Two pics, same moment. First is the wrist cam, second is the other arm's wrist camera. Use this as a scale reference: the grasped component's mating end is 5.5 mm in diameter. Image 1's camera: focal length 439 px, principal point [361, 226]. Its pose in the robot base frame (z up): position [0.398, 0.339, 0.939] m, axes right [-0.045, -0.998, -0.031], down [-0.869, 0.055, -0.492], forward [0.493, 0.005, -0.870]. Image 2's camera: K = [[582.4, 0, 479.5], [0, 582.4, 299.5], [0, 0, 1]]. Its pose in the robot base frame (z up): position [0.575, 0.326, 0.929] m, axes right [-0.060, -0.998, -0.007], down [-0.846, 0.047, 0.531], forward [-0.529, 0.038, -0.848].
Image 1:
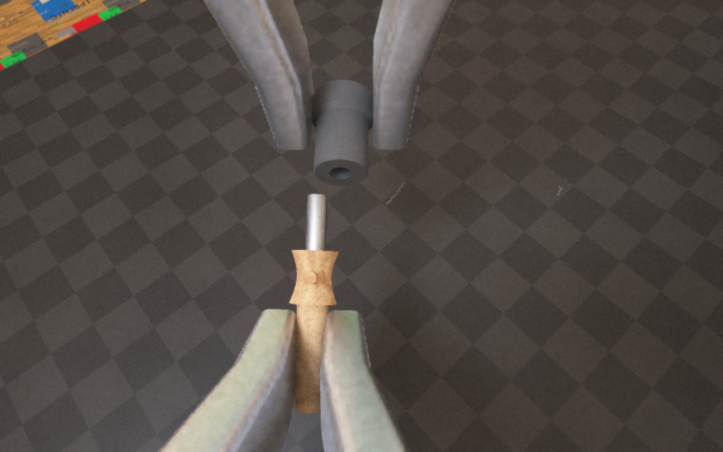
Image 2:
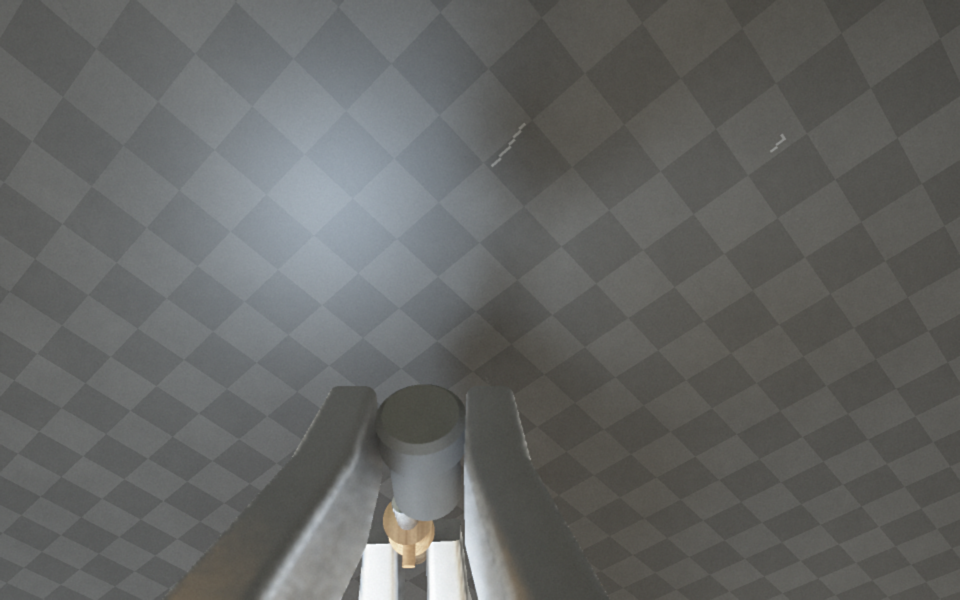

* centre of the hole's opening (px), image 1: [340, 173]
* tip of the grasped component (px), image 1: [317, 195]
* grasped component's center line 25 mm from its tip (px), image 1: [313, 288]
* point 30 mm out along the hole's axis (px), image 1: [337, 278]
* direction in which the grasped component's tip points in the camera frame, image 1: [0.03, -0.99, 0.10]
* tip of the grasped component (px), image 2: [403, 501]
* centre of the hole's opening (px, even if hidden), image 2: [427, 491]
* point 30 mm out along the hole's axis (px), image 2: [434, 560]
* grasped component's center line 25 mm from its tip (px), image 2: [410, 528]
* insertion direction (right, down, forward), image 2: [0.00, -0.79, -0.62]
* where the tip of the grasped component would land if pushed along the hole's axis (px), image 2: [401, 486]
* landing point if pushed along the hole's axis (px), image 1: [319, 175]
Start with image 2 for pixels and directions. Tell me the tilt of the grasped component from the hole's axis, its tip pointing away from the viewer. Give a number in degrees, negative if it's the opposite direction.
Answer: -18
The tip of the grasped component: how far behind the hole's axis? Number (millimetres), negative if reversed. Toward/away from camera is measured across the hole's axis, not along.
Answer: +2.5
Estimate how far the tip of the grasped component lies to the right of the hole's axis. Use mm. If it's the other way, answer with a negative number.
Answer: -5.8
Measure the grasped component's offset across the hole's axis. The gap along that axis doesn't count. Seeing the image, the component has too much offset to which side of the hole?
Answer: The left
